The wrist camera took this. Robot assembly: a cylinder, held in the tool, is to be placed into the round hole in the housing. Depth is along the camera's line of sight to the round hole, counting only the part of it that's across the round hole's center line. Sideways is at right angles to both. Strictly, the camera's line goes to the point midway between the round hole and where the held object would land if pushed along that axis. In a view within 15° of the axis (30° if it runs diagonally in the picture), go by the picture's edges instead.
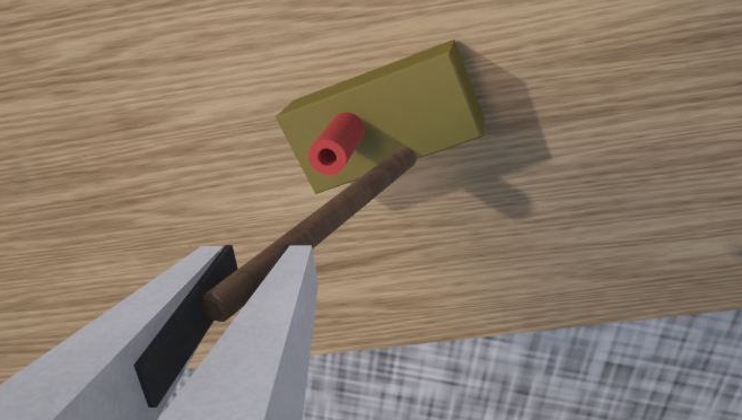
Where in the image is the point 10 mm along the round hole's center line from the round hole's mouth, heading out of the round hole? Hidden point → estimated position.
(319, 169)
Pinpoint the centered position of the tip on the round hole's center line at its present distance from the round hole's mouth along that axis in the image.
(285, 217)
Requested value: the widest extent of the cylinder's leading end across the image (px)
16 px
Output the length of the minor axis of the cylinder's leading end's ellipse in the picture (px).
13 px
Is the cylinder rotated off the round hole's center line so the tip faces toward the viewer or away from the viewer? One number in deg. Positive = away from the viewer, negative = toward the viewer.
-12
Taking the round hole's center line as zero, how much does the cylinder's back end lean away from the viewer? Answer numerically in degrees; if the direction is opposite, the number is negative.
12
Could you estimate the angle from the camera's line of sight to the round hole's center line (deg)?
26 degrees
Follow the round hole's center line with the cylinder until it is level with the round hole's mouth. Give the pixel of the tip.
(427, 105)
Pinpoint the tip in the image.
(407, 155)
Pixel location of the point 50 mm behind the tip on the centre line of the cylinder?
(288, 249)
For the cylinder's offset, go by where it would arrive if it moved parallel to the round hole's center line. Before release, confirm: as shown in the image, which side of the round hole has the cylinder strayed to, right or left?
Right
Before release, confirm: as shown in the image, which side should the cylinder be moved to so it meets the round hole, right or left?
Left
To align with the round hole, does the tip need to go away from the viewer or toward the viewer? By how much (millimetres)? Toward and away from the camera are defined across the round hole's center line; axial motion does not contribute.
away, 32.9 mm
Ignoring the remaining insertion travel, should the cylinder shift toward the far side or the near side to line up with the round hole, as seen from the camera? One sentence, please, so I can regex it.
It should shift toward the far side.
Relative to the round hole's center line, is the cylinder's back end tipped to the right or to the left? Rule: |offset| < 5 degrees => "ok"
left
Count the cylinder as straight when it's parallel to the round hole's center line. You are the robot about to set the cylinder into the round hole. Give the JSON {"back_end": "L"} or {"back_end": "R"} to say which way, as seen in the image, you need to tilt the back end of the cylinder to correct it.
{"back_end": "R"}
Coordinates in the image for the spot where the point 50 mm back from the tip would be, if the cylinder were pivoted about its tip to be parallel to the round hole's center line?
(369, 251)
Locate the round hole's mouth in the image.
(327, 157)
